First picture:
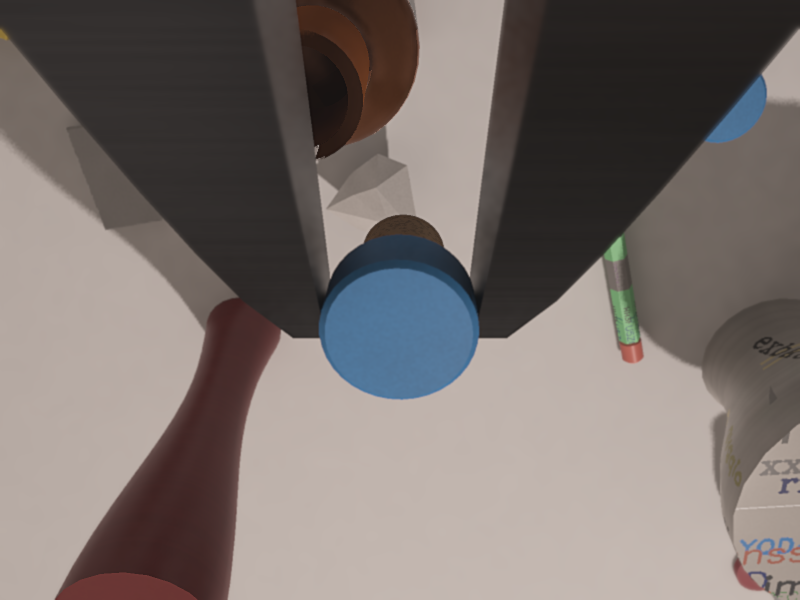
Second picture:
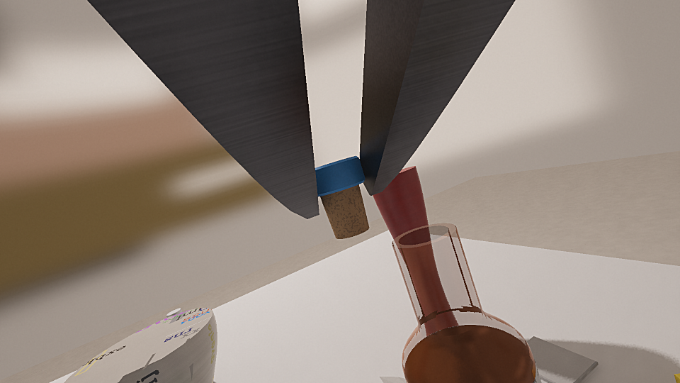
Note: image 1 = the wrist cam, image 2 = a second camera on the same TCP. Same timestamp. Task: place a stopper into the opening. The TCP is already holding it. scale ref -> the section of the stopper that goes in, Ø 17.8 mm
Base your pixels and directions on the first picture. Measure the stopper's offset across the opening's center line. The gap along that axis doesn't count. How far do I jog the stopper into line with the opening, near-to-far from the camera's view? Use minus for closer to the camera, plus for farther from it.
-24.4 mm

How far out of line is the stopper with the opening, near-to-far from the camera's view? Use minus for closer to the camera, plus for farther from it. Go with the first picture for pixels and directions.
+24.4 mm

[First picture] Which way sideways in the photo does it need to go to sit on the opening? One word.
left

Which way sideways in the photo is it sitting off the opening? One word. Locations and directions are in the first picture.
right

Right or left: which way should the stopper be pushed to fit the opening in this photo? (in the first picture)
It should be pushed to the left.

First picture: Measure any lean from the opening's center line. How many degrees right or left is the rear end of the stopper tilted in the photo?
2° left.

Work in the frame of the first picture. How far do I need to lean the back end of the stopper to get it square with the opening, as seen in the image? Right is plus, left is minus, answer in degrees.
2°
